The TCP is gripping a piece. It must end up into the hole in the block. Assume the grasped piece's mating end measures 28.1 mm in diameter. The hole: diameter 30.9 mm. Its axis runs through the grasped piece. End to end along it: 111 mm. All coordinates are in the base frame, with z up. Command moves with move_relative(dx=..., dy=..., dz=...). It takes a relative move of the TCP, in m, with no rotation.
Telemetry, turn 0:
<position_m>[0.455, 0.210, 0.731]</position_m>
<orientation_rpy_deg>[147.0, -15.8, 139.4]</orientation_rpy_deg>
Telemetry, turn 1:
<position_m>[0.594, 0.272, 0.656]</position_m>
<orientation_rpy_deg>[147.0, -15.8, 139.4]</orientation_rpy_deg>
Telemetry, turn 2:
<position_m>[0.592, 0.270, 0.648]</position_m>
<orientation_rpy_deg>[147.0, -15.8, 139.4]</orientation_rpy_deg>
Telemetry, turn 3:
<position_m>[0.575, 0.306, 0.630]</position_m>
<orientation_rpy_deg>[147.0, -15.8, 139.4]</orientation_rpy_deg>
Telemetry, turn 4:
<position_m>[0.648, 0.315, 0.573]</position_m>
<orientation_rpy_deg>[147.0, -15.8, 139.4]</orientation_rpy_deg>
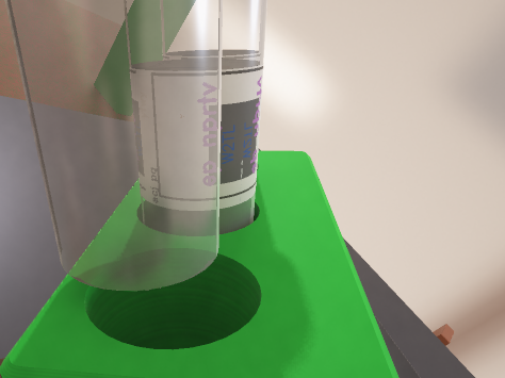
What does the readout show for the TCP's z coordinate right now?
0.573 m
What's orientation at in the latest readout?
[147.0, -15.8, 139.4]
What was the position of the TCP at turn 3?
[0.575, 0.306, 0.630]
